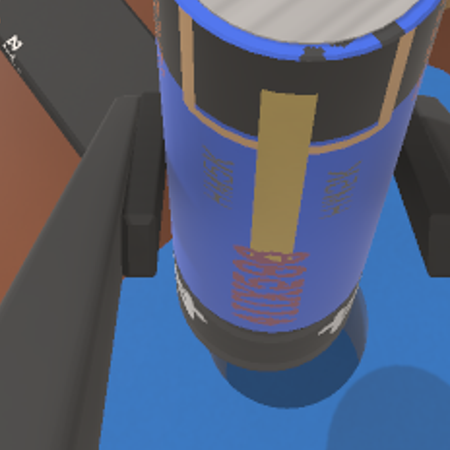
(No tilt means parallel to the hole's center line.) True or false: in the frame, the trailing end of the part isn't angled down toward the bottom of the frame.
True
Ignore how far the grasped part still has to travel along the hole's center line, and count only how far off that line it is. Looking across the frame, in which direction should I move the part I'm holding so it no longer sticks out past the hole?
To the right.
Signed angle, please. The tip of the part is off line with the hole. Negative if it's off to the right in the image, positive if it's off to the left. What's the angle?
5°
